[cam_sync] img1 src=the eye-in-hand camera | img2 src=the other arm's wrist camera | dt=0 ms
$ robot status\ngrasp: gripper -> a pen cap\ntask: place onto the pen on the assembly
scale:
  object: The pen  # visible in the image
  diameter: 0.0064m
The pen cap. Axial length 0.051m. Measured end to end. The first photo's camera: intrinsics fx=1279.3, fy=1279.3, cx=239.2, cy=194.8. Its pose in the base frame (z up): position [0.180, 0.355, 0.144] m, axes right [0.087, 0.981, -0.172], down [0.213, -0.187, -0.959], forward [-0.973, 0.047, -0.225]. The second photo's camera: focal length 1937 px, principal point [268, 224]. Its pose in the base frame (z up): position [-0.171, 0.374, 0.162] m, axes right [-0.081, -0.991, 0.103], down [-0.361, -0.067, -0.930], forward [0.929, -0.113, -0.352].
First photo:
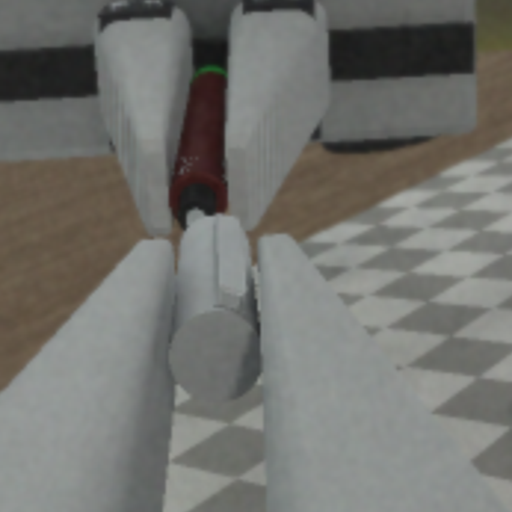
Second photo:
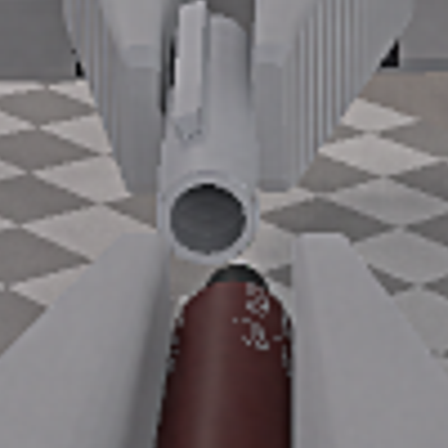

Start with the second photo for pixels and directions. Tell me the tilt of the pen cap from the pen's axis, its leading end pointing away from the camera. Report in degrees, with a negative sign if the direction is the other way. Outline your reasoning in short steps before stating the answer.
Leading end at [207, 219]
50 mm back along its center line: [211, 56]
If it were straight, that would be at [225, 94]
The difference has a component of 37.3 px towards the camera
At about 8.09 px/mm, that's 37.3 / 8.09 = 4.6 mm
Its back end leans asin(4.6 / 50) = 5° that way, so its leading end points away from the camera
So: 5

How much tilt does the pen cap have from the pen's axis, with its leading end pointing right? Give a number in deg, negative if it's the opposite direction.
2

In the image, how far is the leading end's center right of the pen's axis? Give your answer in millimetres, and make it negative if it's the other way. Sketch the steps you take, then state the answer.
Leading end at [207, 219], pen at [239, 270]
Gap along the axis ≈ 12.1 mm
Pushed straight on, it lands at [201, 260]
Its miss has a component of 38.3 px left
Scale that way ≈ 11.06 px/mm
Offset = 38.3 / 11.06 = 3.5 mm
So: -3.5
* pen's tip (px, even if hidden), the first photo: [194, 231]
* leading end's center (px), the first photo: [214, 248]
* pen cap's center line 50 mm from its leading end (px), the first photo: [216, 355]
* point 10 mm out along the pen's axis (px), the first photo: [192, 252]
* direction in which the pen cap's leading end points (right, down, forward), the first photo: [-0.02, -0.18, 0.98]
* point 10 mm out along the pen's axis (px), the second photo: [242, 236]
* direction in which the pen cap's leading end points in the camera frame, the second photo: [0.02, 0.39, -0.92]
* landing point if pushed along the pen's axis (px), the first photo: [216, 223]

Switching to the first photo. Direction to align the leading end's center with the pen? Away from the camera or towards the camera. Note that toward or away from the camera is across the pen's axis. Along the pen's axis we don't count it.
away

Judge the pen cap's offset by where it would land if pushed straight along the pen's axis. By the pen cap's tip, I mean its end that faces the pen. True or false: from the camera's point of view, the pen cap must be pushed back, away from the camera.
True
